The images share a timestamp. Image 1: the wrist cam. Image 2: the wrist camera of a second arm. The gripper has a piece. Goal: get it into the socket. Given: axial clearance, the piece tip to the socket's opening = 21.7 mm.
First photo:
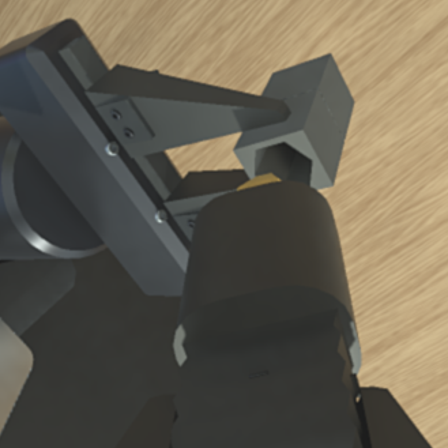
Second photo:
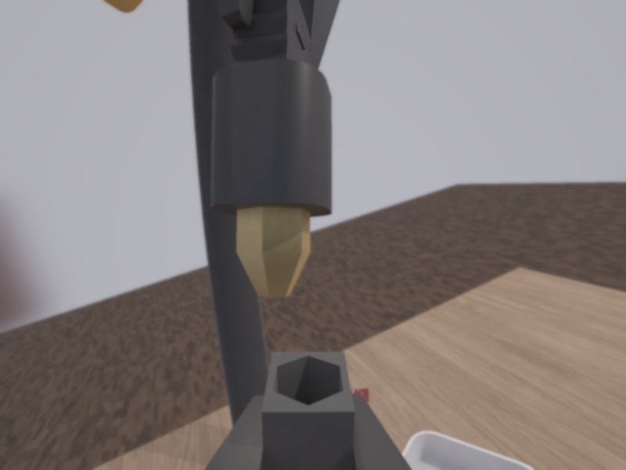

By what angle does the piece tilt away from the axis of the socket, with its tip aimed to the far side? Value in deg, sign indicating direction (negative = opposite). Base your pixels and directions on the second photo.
-17

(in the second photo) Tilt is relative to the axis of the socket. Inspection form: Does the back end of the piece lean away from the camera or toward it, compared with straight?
The back end leans 17° away from the camera.

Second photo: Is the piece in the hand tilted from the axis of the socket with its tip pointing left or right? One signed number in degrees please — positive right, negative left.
-1

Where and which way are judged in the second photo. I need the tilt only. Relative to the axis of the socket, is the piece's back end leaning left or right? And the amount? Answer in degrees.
1 degree right

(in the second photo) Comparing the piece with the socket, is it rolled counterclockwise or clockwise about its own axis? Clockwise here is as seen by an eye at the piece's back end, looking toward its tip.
clockwise

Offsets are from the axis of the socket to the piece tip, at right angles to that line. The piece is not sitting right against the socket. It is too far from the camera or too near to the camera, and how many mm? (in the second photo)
Too far from the camera, by 6.1 mm.

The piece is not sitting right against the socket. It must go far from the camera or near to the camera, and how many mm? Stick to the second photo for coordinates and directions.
Near to the camera, by 6.1 mm.
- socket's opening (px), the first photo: (282, 168)
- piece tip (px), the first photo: (266, 186)
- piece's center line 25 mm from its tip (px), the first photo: (267, 245)
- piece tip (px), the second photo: (274, 295)
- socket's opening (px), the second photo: (308, 377)
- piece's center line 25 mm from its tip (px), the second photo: (275, 204)
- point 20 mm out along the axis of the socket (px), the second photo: (308, 310)
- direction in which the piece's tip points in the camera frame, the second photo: [0.00, 1.00, -0.06]
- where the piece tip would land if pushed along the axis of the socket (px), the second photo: (276, 365)
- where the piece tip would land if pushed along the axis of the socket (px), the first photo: (285, 140)
